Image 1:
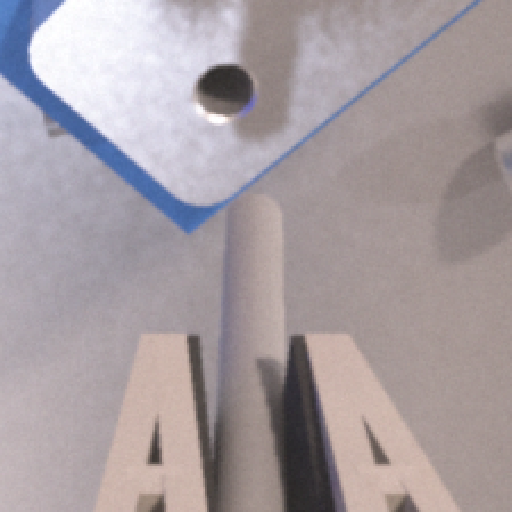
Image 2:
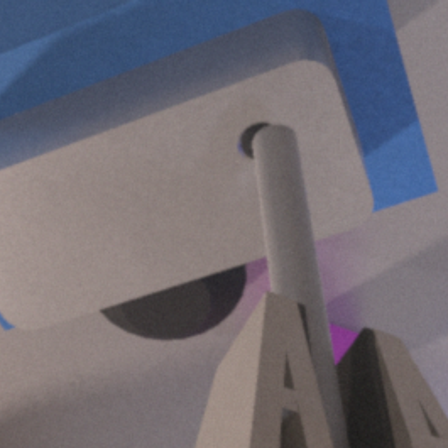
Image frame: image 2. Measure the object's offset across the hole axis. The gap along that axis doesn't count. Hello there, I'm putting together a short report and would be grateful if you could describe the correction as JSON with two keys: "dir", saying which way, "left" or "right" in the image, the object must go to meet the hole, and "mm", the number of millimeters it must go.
{"dir": "left", "mm": 1.8}
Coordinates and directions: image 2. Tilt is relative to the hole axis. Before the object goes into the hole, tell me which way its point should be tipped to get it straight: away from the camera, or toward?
Away
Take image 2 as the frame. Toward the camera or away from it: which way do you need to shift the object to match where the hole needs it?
Away
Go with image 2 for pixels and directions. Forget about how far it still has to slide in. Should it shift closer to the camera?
No
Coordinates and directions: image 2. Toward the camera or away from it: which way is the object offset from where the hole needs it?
Toward
